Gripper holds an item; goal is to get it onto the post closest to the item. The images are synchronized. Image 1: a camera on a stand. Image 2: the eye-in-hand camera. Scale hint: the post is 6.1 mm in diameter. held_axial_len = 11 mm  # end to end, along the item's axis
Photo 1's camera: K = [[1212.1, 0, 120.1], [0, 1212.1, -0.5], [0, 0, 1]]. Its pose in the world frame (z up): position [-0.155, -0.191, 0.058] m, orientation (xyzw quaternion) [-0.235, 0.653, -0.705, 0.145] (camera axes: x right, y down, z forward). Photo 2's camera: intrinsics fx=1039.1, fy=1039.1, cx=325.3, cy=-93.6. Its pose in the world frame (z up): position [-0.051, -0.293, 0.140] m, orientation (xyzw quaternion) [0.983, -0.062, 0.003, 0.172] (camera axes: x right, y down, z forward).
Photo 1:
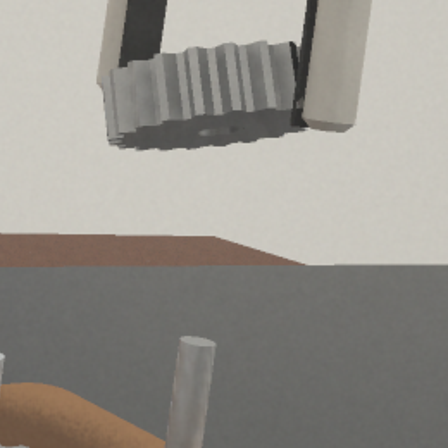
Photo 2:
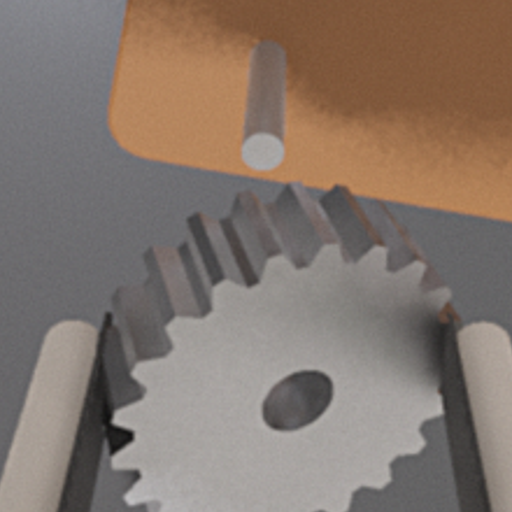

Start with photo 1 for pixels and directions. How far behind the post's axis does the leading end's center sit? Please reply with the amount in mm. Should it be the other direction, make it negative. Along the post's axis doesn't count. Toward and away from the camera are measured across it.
+1
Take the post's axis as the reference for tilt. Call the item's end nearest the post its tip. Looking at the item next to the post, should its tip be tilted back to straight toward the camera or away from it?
Its tip should be tilted back away from the camera.
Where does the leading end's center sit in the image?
x=220, y=130
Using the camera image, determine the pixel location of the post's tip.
x=197, y=341
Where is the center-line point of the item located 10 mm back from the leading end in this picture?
x=213, y=73
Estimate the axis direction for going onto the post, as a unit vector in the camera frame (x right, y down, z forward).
[-0.14, 0.99, -0.04]
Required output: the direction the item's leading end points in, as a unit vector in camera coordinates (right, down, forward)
[0.10, 0.96, -0.26]
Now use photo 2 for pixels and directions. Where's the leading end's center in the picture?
x=266, y=328
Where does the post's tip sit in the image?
x=262, y=152
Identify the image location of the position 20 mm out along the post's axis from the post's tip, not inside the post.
x=258, y=241
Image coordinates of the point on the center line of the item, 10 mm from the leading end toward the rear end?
x=296, y=395
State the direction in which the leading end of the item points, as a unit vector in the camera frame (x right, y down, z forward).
[-0.35, -0.34, 0.87]
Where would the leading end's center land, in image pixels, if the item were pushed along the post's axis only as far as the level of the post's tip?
x=272, y=152
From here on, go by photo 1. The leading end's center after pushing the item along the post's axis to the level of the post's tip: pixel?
x=191, y=339
